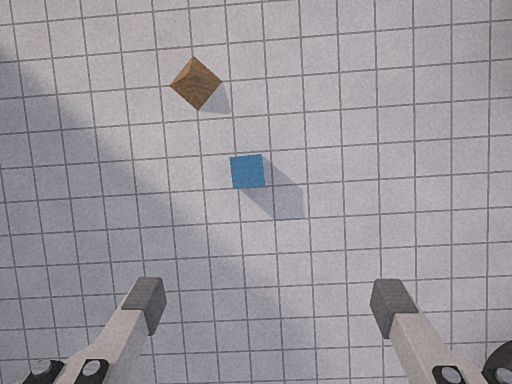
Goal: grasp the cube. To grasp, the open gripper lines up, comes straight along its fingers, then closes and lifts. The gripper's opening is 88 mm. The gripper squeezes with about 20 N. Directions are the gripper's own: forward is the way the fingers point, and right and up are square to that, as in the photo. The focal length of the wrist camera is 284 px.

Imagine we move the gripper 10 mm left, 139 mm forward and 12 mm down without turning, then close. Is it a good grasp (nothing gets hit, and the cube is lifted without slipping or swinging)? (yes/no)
yes

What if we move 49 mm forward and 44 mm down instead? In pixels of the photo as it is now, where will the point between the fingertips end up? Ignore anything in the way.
(266, 286)

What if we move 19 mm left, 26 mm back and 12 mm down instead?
(214, 369)

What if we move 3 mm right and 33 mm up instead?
(275, 225)

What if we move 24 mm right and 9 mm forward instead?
(319, 277)

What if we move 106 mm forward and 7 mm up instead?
(266, 179)

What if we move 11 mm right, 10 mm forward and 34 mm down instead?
(288, 326)

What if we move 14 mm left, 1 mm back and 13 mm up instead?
(232, 269)

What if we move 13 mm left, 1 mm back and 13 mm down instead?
(237, 313)
